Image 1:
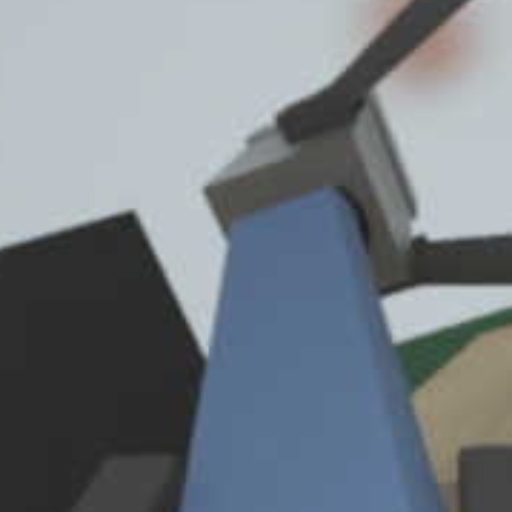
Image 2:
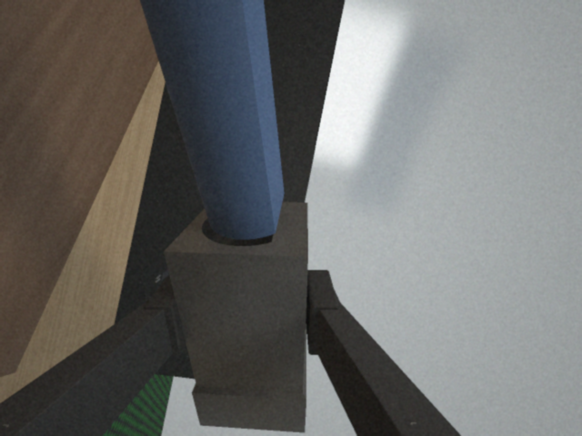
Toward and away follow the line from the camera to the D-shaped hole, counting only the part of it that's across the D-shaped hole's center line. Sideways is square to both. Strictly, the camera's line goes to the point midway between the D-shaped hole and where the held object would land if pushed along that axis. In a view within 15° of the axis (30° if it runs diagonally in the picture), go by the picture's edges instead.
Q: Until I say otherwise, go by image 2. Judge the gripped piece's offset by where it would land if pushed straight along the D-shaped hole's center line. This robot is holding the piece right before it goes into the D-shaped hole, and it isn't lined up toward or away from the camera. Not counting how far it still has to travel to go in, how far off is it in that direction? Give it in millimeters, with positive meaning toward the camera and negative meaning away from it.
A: -2 mm

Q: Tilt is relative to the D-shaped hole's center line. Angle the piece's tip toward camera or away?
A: toward

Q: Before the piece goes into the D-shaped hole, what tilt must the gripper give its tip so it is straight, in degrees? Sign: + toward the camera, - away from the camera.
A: +7°

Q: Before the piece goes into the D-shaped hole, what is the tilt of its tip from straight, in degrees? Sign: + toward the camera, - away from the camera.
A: -7°

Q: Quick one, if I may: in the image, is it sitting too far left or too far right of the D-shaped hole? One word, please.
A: right

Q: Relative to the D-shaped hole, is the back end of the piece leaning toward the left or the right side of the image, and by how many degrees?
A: Toward the left side, 6 degrees

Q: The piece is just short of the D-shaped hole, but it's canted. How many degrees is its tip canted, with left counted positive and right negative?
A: -6°

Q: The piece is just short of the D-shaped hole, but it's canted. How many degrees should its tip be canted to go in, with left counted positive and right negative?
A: +6°
